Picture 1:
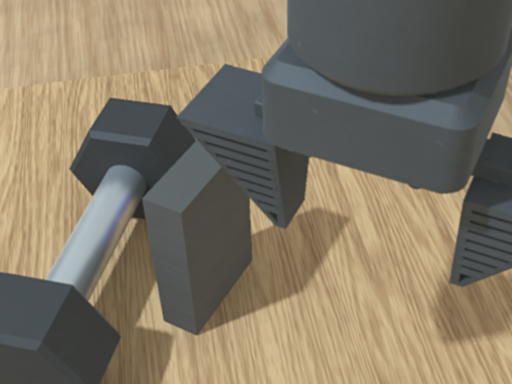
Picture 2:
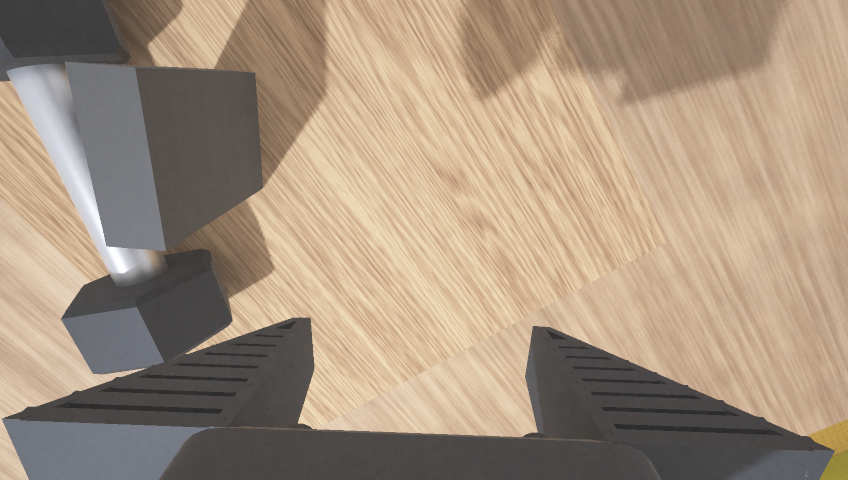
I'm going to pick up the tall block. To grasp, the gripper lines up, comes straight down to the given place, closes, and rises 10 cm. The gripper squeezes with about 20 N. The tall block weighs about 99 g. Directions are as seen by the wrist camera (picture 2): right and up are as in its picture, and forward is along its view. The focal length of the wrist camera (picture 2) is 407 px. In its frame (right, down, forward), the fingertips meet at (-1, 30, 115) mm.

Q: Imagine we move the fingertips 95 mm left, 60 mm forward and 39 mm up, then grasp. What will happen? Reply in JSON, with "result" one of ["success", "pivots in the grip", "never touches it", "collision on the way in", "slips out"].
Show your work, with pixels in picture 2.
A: Open fingertips: (129, 217) and (271, 223)
Their height above the table: 54 mm
Way in: clear.
The fingers overlap it by 34 mm from their tips.
Width at the pads: 21 mm
Once gripped, the pads press on it head-on.
Weight: about 99 g
Center of mass: (193, 144), 28 mm horizontally from the middle of where it's gripped
The pads can hold that.
Answer: {"result": "success"}

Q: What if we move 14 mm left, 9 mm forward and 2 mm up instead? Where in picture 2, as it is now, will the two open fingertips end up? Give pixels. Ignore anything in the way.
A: (276, 328) and (476, 335)

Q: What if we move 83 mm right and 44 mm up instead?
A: (607, 187) and (823, 195)

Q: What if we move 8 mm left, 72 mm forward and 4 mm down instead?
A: (338, 311) and (471, 316)

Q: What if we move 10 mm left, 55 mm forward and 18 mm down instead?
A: (325, 352) and (471, 357)

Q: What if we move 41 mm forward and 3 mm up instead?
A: (342, 308) and (501, 314)

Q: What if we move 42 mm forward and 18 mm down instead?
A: (342, 363) and (500, 369)

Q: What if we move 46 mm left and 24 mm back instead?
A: (75, 371) and (349, 382)

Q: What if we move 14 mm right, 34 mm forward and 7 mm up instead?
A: (375, 300) and (542, 306)
